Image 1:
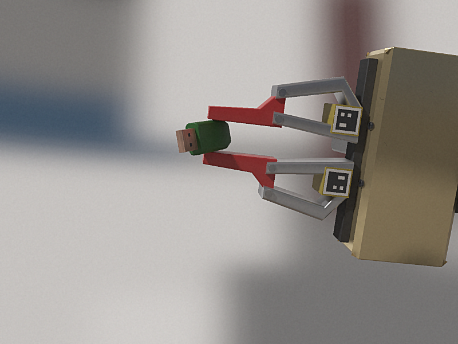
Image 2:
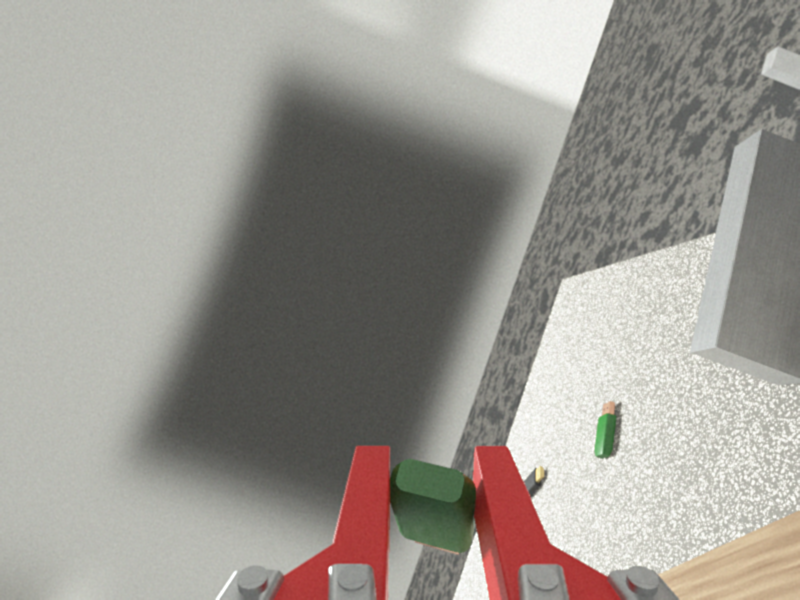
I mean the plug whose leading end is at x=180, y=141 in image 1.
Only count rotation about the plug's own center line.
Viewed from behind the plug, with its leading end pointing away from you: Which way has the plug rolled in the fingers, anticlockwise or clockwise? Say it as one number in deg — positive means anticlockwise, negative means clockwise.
-16

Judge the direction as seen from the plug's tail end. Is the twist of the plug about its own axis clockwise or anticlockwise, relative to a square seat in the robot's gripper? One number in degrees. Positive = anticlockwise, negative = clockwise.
-16

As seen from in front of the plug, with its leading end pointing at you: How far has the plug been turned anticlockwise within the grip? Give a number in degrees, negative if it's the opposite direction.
16

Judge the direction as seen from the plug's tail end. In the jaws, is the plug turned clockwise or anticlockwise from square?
clockwise

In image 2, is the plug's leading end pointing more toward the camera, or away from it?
away
